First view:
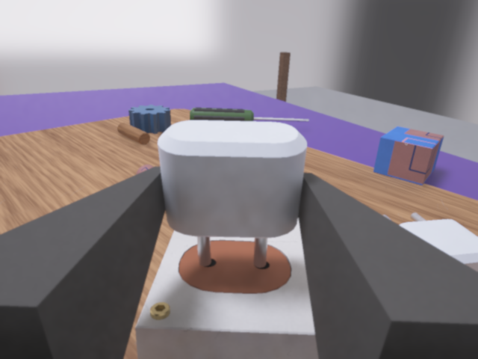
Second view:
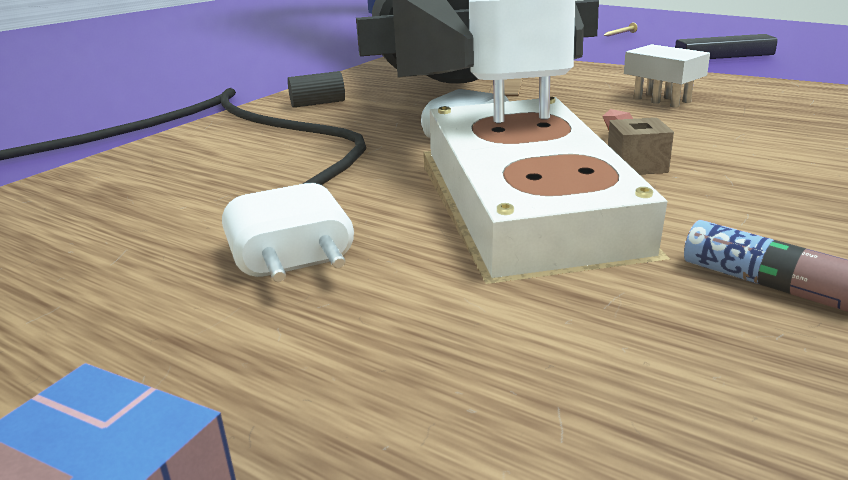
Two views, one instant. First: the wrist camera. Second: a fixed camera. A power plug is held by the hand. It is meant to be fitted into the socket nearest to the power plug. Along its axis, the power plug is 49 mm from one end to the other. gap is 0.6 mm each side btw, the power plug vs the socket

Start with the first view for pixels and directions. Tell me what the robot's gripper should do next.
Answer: Tilt the power plug's tail end 11° to the far side, pivoting on its leading end. Shift the power plug 1.1 mm right and 2.5 mm to the far side. Then push it straight in.
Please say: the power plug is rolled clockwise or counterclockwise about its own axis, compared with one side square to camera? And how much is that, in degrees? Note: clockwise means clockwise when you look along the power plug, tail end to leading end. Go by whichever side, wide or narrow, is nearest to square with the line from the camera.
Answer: 2° clockwise
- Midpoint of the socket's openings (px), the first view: x=235, y=263
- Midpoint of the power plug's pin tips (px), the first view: x=232, y=263
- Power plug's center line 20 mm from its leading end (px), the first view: x=232, y=217
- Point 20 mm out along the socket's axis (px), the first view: x=237, y=212
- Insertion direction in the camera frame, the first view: [-0.04, 0.94, 0.34]
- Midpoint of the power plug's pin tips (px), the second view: x=521, y=120
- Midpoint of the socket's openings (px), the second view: x=521, y=127
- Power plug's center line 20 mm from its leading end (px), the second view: x=521, y=70
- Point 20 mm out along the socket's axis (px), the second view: x=523, y=78
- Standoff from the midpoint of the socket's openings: 1.8 mm
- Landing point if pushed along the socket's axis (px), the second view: x=521, y=124
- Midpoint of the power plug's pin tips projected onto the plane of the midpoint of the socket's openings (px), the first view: x=232, y=267
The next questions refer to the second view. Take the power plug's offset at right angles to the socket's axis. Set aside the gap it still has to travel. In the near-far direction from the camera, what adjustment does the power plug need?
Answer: Move it nearer the camera.
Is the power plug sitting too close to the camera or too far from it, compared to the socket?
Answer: Too far
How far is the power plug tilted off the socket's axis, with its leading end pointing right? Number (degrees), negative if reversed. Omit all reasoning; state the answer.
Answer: 2
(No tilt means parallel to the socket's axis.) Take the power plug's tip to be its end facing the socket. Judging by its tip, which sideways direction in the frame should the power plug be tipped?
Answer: Left
